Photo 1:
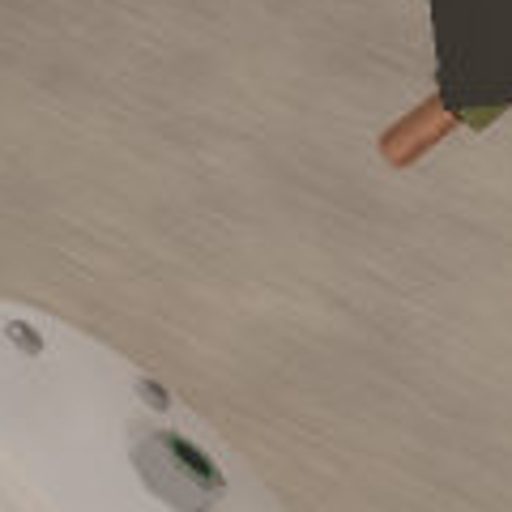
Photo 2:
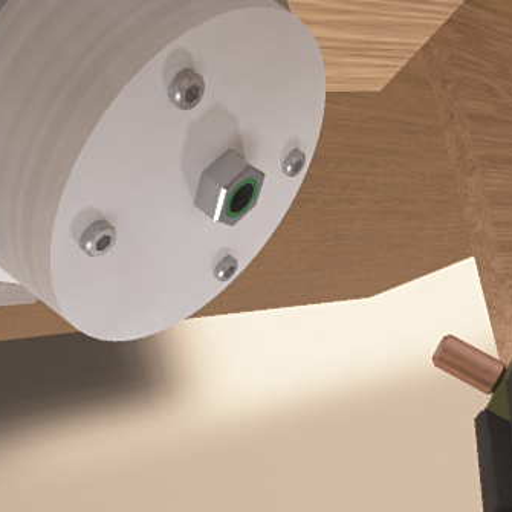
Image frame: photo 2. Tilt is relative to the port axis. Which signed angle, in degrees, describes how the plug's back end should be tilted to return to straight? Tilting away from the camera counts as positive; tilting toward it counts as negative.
-5°

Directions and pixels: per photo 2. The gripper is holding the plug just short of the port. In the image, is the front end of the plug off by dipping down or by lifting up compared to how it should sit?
down

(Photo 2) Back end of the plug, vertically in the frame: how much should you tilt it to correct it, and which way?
9°, down

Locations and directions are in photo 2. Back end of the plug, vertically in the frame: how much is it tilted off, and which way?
9°, up

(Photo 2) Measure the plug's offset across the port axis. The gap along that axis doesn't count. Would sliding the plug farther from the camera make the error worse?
No

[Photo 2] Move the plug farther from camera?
Yes

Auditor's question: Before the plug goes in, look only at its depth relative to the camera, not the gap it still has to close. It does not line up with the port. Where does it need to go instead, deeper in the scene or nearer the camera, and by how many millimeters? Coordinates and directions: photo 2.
Deeper in the scene, 10.7 mm
